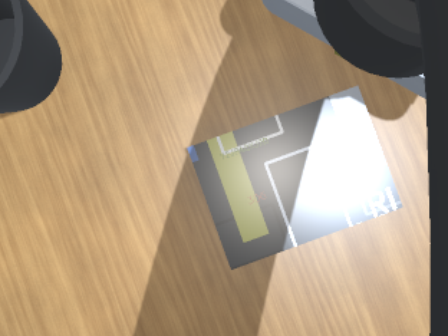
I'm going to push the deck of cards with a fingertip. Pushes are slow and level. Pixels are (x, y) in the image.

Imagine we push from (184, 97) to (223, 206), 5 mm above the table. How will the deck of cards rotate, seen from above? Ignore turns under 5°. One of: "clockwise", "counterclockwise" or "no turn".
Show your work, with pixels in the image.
In the image, it goes mostly down.
The center of mass is at (294, 177).
The push's line passes left of the center of mass.
Pushing down, left of the center of mass, turns it counterclockwise.
Answer: counterclockwise
